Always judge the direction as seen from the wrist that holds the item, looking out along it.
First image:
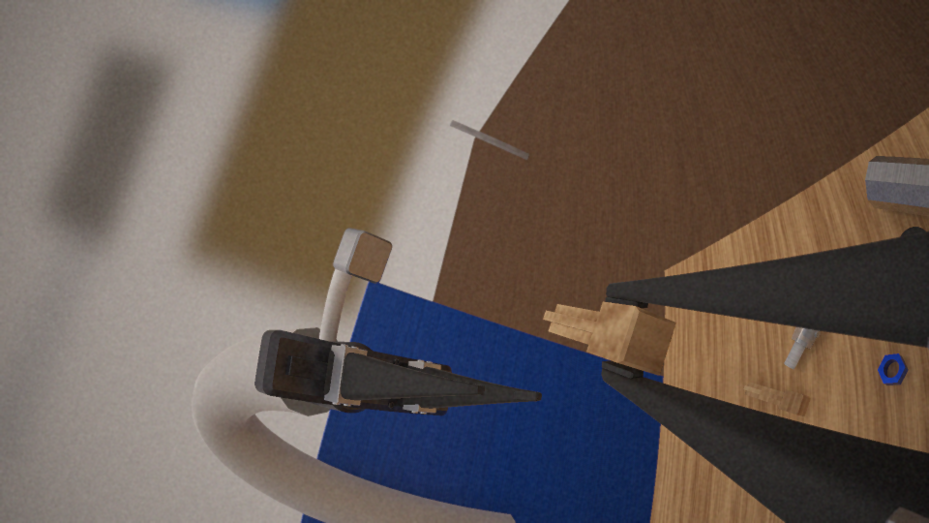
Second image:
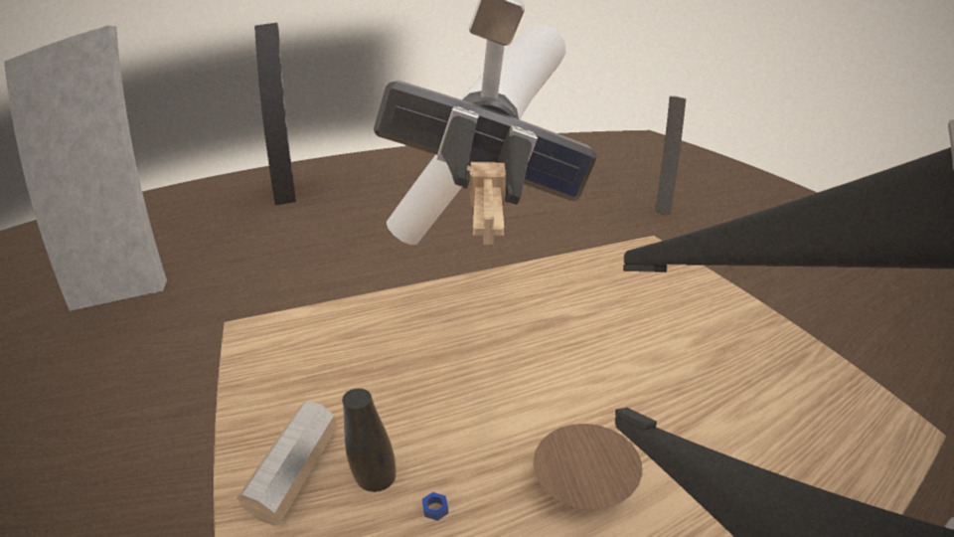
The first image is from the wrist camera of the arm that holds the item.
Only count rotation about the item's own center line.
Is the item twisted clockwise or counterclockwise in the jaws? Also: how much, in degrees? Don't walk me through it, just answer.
19° clockwise
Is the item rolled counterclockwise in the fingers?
no
